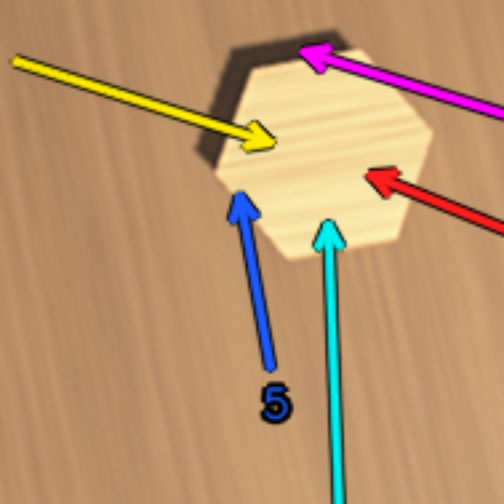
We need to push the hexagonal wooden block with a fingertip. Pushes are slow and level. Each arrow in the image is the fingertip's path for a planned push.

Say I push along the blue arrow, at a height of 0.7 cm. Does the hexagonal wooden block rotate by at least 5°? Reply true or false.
true
